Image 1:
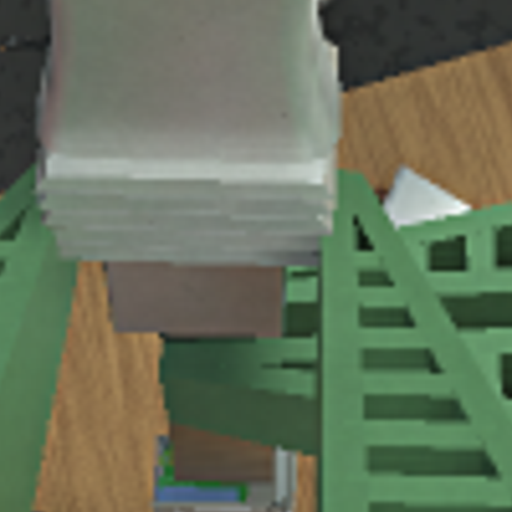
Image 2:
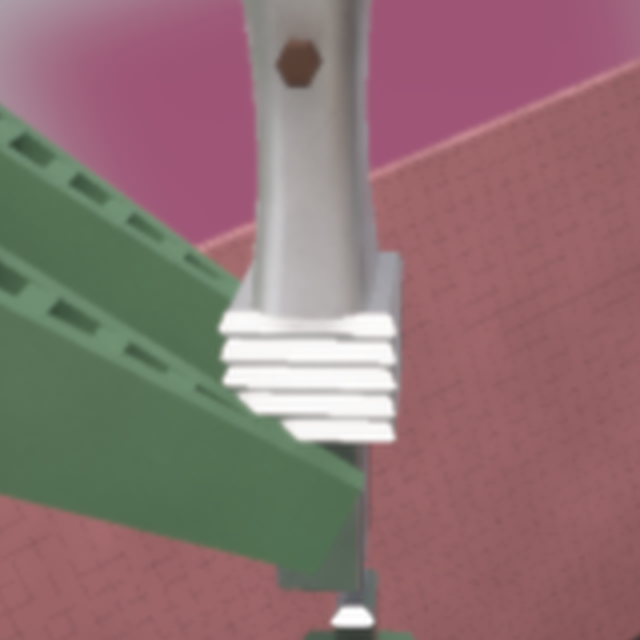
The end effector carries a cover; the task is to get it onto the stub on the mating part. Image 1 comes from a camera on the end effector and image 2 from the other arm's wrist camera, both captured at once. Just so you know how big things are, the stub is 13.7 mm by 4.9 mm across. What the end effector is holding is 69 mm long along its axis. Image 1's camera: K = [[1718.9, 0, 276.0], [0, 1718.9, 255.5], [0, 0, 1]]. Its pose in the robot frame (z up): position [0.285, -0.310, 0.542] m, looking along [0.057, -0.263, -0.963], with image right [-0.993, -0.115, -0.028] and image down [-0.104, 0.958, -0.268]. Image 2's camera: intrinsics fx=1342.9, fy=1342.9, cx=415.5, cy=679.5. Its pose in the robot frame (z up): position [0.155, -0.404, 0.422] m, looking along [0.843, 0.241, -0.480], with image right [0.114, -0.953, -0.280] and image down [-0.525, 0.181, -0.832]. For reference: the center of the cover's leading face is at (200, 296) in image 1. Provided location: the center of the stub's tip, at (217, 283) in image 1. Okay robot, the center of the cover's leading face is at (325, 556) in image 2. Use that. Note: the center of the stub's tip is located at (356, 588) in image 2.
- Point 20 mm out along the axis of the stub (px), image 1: (213, 182)
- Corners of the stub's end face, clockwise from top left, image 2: (349, 567), (368, 568), (363, 610), (343, 609)
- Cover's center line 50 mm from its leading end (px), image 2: (314, 135)
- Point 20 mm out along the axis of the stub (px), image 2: (354, 439)
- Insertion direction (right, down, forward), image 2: [-0.01, 0.85, 0.53]
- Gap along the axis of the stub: 3.5 mm
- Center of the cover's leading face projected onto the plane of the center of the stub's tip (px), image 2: (325, 581)
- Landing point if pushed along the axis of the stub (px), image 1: (201, 312)
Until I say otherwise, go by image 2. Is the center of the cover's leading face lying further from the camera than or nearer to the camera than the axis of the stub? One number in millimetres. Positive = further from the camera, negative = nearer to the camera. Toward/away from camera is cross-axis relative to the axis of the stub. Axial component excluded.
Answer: +2.0
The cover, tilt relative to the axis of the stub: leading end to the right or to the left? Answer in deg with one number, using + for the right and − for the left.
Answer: 0.0
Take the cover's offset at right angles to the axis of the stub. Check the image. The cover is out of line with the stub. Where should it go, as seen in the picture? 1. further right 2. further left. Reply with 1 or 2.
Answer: 1
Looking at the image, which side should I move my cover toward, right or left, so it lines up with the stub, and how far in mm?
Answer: Right, 3.9 mm
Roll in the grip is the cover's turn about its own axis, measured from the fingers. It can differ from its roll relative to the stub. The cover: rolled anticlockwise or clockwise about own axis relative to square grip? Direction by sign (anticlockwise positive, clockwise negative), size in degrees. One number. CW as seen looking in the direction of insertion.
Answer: 0.0
